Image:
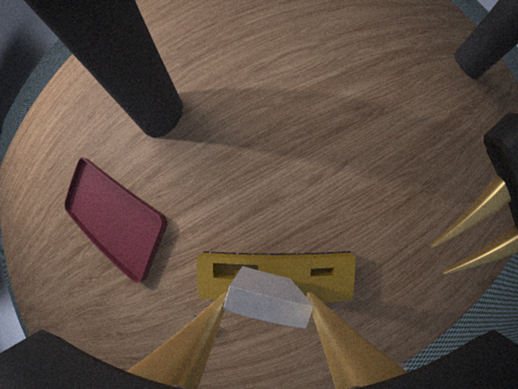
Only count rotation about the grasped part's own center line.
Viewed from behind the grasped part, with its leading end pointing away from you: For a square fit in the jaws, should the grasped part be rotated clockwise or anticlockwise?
Anticlockwise

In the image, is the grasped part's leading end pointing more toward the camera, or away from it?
Away
